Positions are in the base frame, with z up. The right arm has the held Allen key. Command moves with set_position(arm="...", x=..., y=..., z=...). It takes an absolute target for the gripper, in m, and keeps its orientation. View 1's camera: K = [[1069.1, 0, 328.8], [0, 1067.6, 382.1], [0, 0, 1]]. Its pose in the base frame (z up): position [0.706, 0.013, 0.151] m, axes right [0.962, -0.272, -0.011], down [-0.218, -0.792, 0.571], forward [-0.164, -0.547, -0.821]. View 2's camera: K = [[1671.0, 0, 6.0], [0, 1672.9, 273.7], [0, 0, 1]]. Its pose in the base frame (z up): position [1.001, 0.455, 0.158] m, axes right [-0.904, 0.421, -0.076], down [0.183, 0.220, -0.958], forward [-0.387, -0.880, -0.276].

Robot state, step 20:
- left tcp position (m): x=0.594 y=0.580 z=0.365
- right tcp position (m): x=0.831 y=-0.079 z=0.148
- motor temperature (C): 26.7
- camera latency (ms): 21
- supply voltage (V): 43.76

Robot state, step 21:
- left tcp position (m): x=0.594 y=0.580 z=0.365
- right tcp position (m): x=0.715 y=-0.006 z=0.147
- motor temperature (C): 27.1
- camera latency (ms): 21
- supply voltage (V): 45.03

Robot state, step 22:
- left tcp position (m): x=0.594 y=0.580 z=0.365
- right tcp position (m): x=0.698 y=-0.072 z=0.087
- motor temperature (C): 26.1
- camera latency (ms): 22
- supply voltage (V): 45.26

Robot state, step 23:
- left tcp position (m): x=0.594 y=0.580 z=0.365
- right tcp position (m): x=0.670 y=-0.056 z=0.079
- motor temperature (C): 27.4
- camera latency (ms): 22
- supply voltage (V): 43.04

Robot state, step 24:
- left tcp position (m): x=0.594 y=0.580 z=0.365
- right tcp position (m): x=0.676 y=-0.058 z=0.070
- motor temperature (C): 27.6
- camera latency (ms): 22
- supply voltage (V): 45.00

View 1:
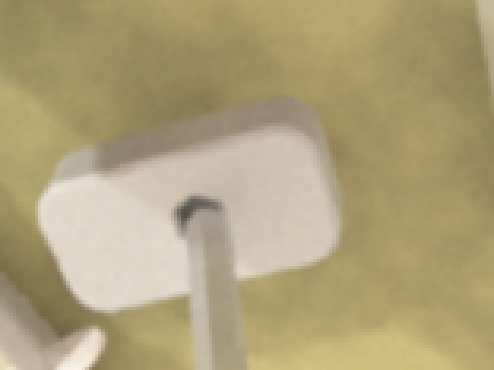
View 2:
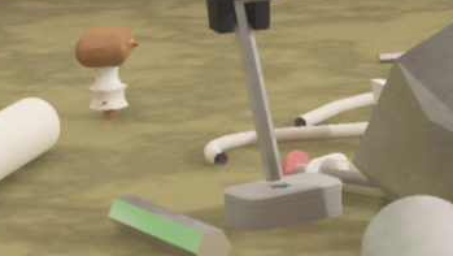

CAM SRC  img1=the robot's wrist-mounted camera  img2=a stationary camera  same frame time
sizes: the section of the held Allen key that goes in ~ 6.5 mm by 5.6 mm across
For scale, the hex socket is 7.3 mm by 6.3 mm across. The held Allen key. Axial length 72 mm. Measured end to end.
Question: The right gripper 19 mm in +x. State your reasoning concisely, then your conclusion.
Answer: Now at x=0.676 y=-0.058 z=0.070
Move by x=0.019 y=0.000 z=0.000
x: 0.676 + 0.019 = 0.695
y: -0.058 + 0.000 = -0.058
z: 0.070 + 0.000 = 0.070
So: set_position(arm="right", x=0.695, y=-0.058, z=0.070)
